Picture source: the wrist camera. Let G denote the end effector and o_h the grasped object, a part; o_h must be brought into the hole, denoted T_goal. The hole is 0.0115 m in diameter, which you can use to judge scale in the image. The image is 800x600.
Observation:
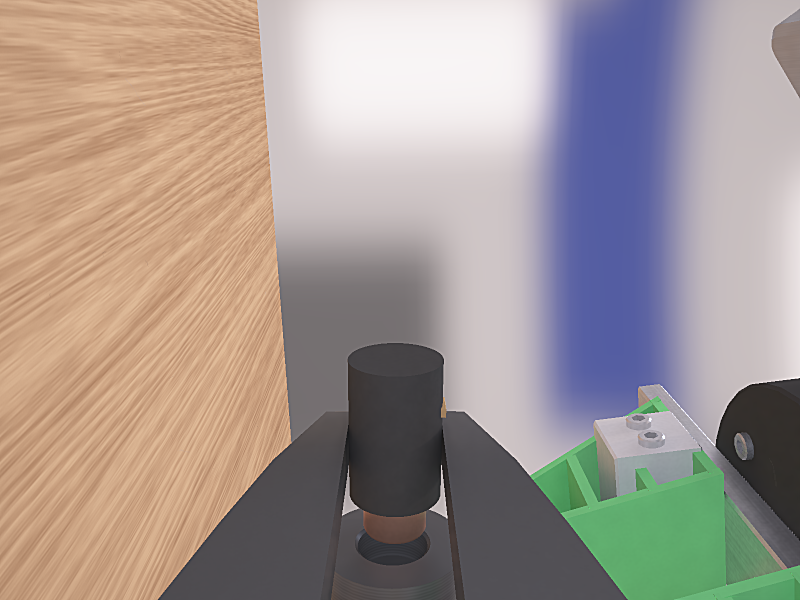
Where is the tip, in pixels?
(394, 526)
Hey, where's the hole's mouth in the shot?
(392, 542)
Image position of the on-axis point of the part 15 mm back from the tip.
(395, 445)
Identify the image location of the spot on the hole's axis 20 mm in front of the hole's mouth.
(393, 431)
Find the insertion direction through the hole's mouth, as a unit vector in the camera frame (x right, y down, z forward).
[-0.01, 0.96, 0.27]
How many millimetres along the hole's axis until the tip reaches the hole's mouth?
1 mm
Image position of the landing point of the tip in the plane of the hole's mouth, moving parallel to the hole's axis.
(394, 533)
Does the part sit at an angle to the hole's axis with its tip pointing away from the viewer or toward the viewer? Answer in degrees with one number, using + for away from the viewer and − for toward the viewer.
0
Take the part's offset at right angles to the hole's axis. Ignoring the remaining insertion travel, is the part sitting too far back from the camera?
Yes.
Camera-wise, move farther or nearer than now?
Nearer
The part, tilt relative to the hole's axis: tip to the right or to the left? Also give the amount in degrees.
0 deg
